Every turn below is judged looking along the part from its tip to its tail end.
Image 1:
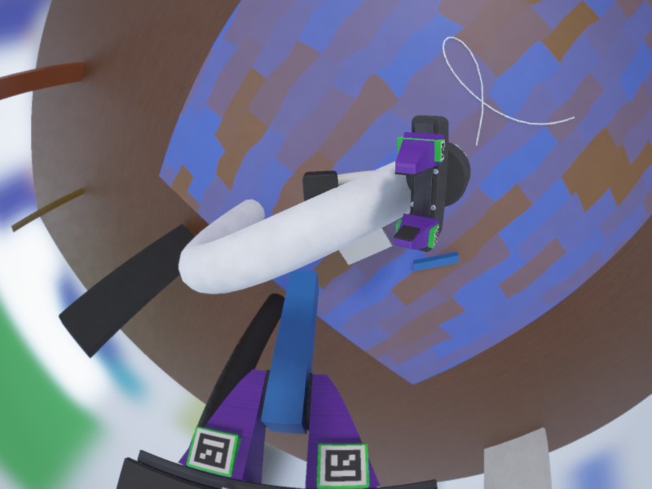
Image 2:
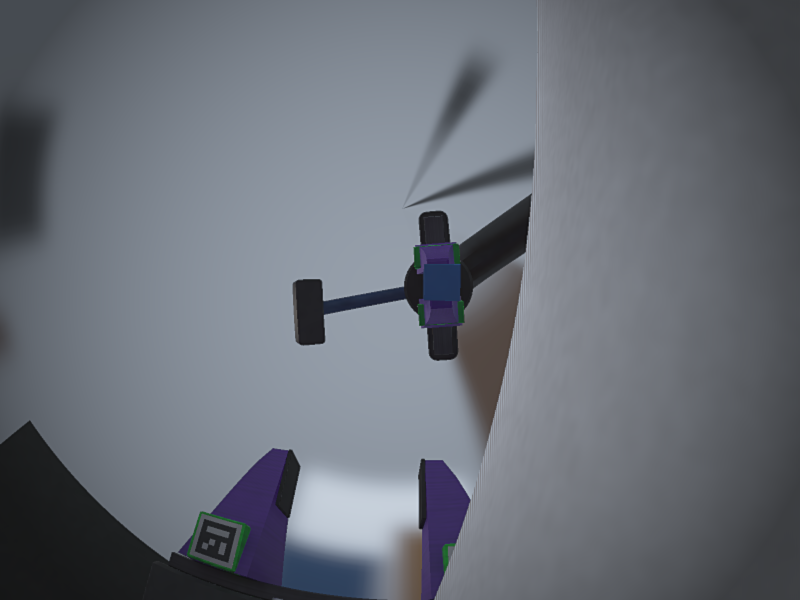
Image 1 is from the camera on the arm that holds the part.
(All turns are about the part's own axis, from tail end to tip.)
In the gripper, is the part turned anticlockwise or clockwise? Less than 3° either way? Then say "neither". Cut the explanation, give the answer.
Clockwise

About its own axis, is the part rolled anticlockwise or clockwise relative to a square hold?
Clockwise
